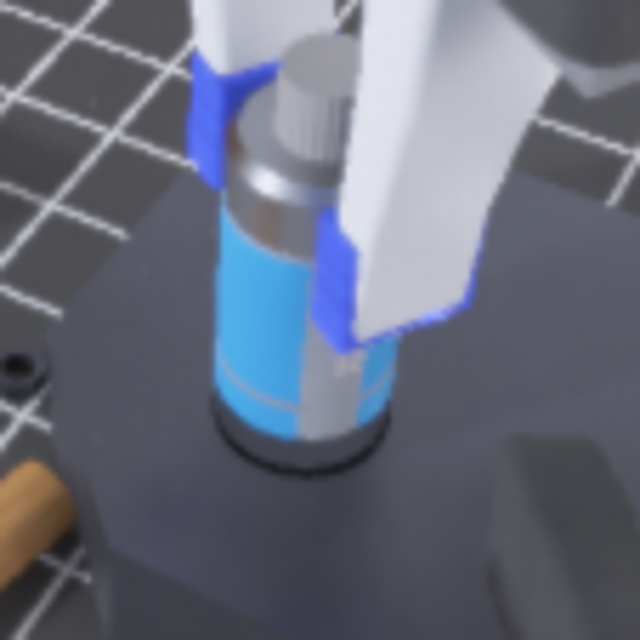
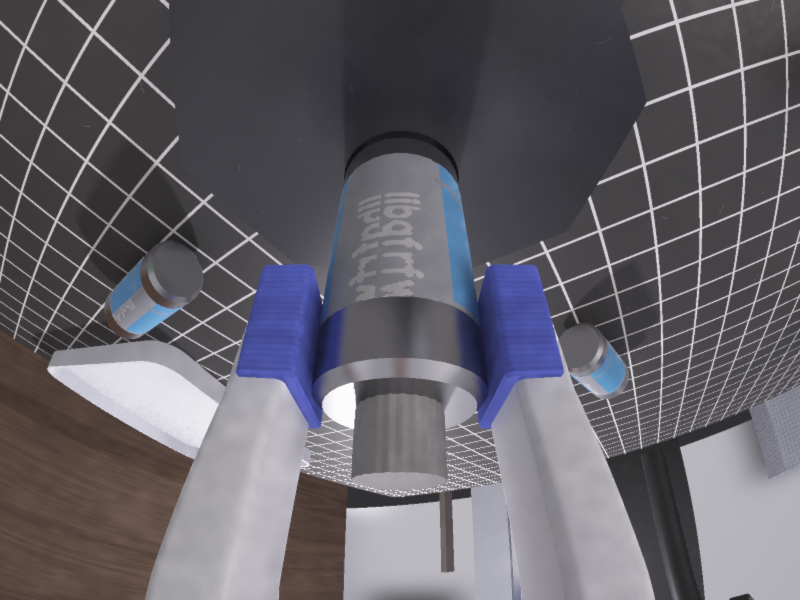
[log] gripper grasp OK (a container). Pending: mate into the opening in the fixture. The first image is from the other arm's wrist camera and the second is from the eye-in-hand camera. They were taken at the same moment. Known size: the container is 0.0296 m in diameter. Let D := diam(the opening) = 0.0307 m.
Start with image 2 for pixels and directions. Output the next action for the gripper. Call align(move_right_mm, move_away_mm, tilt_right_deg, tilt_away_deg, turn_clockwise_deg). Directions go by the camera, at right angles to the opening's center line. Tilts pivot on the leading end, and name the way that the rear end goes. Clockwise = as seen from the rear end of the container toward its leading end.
align(0.1, -0.2, 0, 0, 0)
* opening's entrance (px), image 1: [301, 407]
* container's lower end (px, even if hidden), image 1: [300, 406]
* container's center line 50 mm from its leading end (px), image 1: [319, 192]
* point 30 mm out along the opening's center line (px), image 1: [313, 285]
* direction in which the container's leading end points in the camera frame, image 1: [-0.01, 0.69, 0.73]
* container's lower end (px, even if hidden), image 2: [400, 182]
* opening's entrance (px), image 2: [401, 181]
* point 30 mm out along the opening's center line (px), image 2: [401, 262]
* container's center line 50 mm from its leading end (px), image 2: [400, 345]
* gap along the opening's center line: 0.02 cm
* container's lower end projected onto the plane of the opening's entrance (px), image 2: [400, 181]
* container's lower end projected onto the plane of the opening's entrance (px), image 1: [300, 407]
